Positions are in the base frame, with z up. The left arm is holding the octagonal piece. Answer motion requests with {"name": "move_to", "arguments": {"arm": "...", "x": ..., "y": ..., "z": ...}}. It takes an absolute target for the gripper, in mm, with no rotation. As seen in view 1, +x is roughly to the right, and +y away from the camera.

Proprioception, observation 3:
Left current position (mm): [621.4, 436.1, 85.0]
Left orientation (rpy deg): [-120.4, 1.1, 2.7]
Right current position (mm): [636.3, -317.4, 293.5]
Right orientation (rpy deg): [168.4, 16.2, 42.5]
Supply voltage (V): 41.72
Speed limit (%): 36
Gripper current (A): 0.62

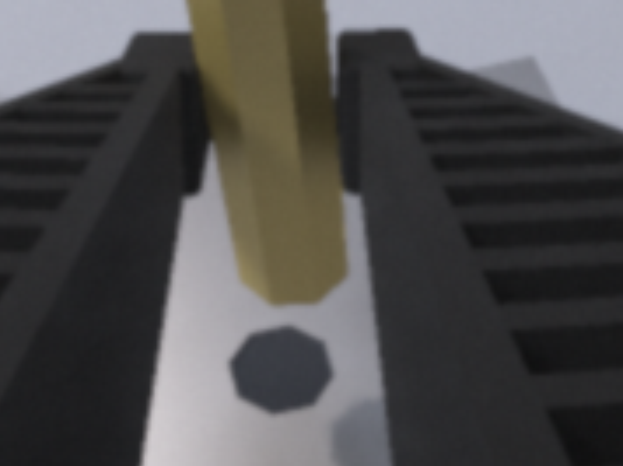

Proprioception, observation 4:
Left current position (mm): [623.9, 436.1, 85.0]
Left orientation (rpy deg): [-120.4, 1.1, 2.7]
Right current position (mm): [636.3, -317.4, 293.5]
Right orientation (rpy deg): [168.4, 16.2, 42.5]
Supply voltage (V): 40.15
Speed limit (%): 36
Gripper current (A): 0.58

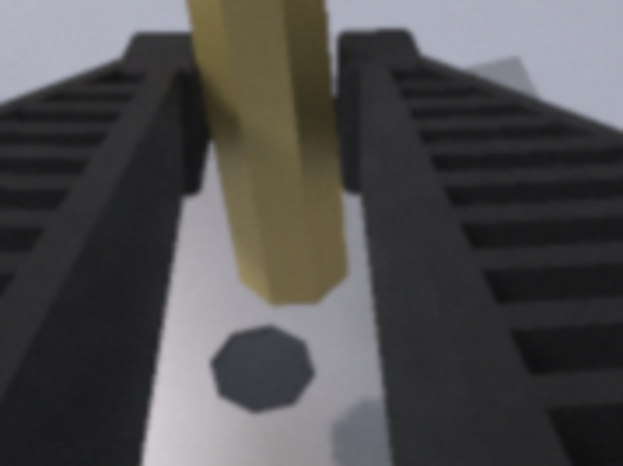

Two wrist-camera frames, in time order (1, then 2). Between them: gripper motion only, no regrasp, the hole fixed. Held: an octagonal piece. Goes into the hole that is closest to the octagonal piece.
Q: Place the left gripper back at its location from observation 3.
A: {"name": "move_to", "arguments": {"arm": "left", "x": 621.4, "y": 436.1, "z": 85.0}}
